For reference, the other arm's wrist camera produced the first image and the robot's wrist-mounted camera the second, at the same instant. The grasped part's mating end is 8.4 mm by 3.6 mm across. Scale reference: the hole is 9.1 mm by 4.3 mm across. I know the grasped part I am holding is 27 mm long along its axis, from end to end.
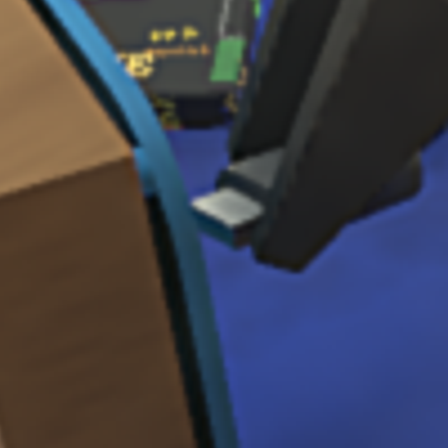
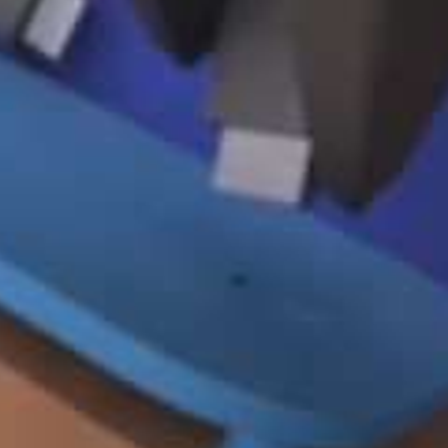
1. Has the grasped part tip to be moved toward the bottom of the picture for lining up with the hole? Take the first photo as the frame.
Yes

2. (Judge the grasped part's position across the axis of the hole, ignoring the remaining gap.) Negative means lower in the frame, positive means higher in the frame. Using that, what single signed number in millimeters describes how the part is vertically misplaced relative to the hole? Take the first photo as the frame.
+3.3 mm

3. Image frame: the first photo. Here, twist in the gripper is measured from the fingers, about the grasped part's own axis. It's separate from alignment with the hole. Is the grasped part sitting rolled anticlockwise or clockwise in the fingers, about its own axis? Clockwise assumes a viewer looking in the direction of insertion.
Clockwise

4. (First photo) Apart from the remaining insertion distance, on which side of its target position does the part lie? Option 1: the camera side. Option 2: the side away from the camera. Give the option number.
2

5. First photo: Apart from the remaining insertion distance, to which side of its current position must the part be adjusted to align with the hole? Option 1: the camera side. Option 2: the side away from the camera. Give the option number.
1

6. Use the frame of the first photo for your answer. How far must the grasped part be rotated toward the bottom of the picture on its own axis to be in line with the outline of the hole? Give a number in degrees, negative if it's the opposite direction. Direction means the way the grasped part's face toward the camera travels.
7

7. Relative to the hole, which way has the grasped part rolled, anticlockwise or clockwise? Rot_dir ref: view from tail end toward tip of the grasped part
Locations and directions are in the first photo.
Clockwise

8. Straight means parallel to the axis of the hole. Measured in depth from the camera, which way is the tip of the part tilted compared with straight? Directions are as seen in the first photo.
Toward the camera
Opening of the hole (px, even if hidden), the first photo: (169, 270)
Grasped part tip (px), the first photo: (212, 226)
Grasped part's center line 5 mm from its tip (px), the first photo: (247, 213)
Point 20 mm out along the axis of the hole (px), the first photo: (328, 216)
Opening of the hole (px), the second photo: (279, 300)
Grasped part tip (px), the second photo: (262, 199)
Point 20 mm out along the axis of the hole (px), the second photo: (374, 88)
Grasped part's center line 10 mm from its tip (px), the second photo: (287, 86)
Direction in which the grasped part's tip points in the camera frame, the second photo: [-0.21, 0.97, -0.07]
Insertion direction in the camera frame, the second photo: [-0.39, 0.91, 0.15]
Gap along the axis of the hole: 7.3 mm
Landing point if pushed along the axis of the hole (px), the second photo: (230, 274)
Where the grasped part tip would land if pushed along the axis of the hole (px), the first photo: (154, 246)

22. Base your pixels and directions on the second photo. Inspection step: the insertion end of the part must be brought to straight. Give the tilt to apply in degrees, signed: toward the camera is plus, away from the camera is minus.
-12°

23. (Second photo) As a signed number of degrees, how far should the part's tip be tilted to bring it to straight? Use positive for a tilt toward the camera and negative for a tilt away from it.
-12°

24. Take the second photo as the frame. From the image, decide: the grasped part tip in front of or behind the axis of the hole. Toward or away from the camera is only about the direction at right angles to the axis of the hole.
Behind

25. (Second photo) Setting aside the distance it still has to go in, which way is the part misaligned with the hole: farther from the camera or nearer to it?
Farther
